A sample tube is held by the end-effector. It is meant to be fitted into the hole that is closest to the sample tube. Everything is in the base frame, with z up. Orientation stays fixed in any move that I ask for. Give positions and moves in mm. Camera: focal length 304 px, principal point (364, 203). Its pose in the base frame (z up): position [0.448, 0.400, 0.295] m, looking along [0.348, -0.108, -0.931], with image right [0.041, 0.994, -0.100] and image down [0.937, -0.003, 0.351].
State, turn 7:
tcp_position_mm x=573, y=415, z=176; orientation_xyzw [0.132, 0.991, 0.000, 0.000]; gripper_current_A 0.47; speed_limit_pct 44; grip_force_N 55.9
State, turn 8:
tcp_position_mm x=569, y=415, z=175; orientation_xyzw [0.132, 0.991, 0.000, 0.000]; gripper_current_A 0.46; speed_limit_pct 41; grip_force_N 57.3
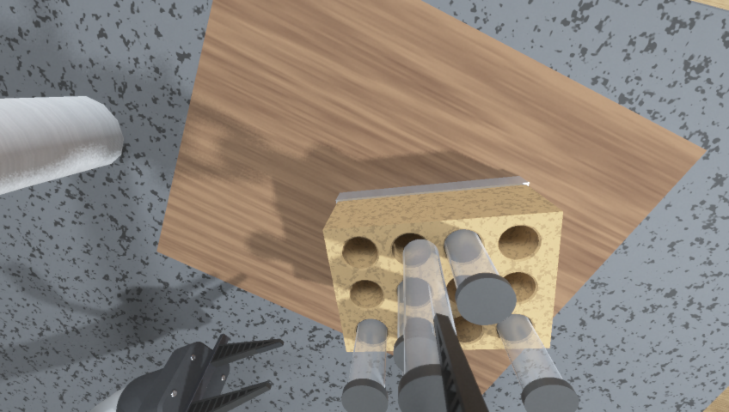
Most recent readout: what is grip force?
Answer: 57.3 N
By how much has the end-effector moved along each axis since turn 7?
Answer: x=-4, y=0, z=-1
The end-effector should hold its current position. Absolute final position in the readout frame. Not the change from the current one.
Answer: x=569, y=415, z=175
